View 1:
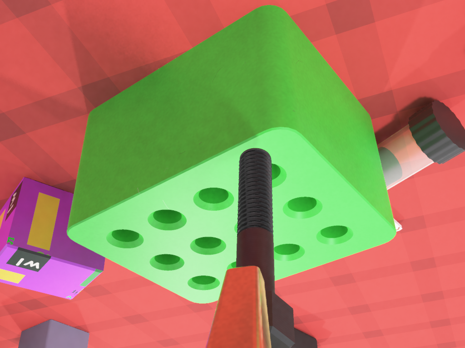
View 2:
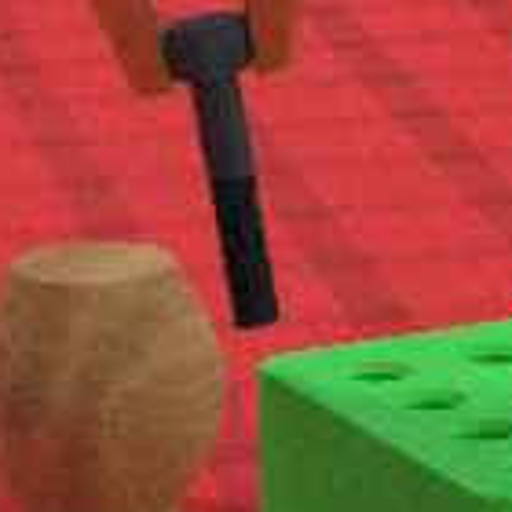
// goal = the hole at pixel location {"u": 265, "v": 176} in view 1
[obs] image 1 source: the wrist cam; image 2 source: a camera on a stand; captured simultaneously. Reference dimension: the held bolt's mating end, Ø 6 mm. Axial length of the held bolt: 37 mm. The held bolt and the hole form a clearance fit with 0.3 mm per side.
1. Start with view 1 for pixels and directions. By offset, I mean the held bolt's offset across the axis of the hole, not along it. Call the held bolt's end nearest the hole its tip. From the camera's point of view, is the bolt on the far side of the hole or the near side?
The near side
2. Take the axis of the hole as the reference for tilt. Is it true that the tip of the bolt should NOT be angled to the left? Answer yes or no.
no
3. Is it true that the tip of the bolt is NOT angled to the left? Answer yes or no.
yes
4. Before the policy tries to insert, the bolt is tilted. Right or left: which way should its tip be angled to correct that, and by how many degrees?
Left, 2 degrees
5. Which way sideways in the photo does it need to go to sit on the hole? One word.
right
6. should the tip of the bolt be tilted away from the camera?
no
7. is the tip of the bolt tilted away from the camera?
yes
